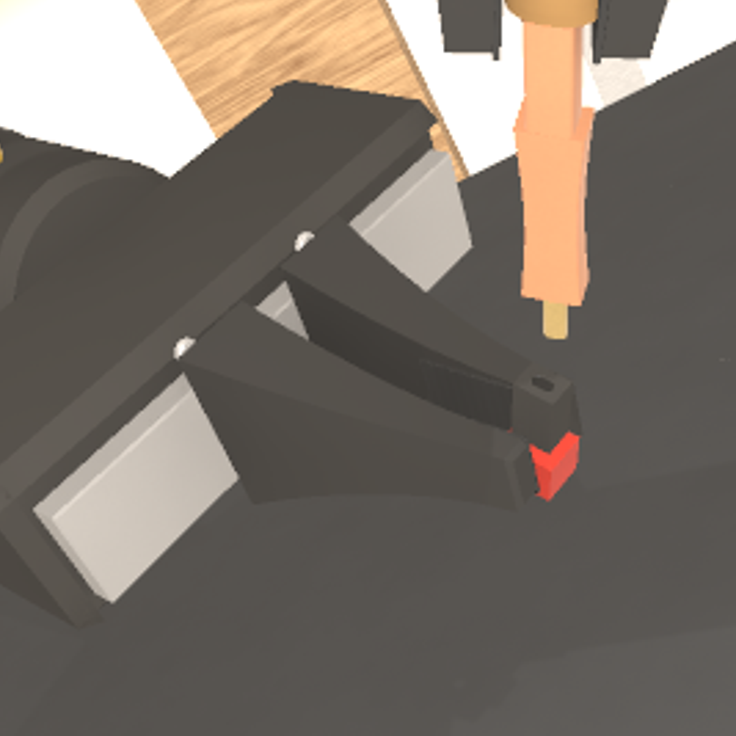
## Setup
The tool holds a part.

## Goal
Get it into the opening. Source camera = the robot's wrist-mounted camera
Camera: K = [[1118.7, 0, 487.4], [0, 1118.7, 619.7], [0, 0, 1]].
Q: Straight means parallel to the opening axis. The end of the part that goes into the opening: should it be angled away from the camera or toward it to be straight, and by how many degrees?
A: Toward the camera, 9.0°
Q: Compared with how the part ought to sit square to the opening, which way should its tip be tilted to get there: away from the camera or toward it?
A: Toward it
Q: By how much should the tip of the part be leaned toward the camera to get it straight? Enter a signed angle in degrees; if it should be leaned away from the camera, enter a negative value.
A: 9.0°
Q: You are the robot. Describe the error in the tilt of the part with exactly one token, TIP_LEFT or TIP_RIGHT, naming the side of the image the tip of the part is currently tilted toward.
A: TIP_RIGHT
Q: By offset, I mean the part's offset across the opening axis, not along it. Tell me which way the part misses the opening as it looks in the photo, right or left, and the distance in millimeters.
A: Right, 1.4 millimeters
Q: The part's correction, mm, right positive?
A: -1.4 mm
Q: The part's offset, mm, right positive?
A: 1.4 mm
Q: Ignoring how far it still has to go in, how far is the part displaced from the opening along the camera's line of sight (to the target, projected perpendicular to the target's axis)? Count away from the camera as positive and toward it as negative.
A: +2.4 mm
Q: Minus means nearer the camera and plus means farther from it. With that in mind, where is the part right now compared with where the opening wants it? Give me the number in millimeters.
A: +2.4 mm
